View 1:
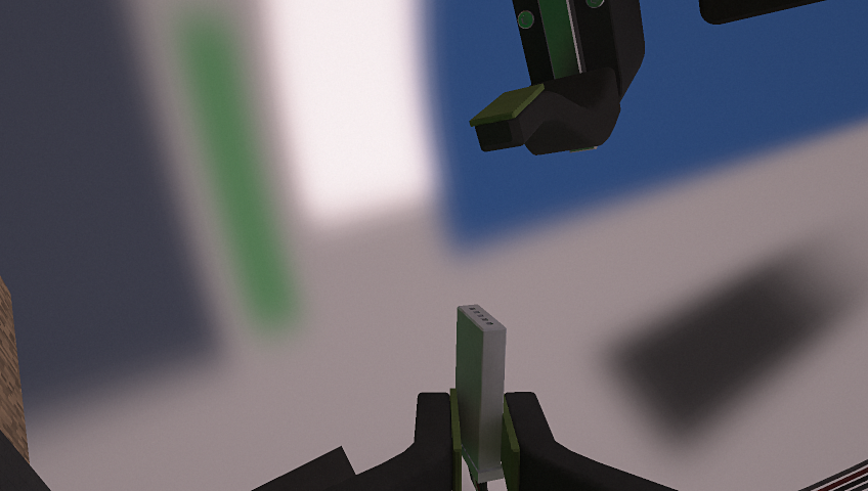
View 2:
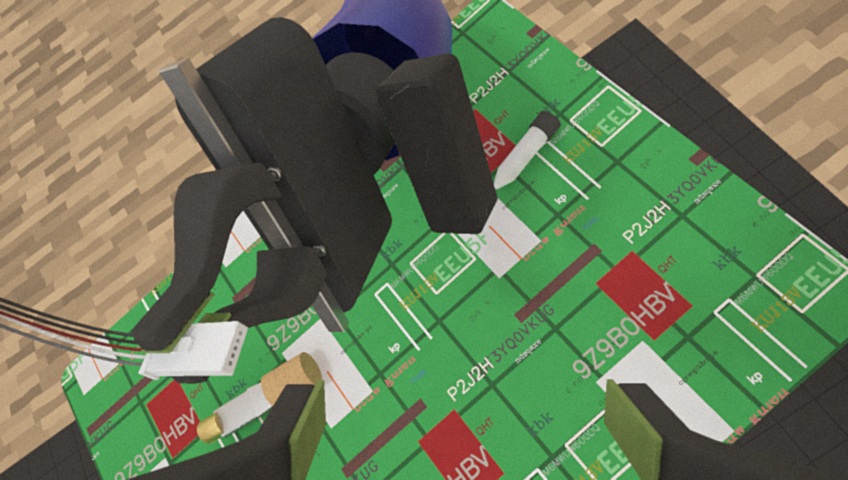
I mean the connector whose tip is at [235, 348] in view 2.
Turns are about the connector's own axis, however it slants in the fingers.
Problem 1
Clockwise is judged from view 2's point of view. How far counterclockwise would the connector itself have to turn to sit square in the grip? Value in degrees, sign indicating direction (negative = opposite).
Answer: -17

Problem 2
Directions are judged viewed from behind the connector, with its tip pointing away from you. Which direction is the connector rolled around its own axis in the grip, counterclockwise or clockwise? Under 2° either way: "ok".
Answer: clockwise

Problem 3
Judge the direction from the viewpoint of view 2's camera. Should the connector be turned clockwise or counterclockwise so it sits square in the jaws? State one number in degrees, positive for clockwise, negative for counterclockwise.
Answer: +17

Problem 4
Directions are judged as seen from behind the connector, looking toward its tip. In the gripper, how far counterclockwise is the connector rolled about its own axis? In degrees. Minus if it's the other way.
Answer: -17
